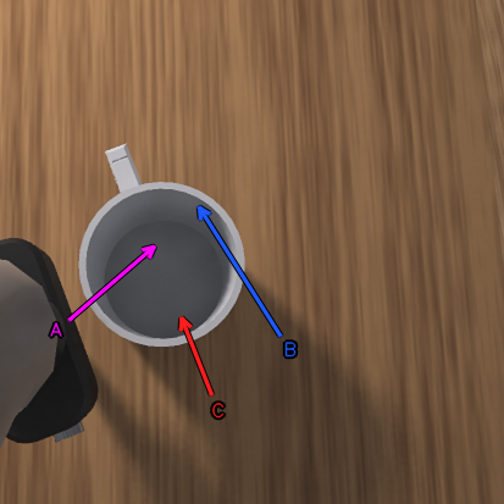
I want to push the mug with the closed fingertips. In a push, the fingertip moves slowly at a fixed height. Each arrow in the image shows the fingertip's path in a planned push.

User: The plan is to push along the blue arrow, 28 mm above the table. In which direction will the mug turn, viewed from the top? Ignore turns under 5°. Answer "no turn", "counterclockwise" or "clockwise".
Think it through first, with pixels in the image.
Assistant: The push goes from (280, 335) to (199, 207).
In the image, it goes mostly up.
The center of mass is at (159, 264).
The push's line passes right of the center of mass.
Pushing up, right of the center of mass, turns it counterclockwise.
Answer: counterclockwise
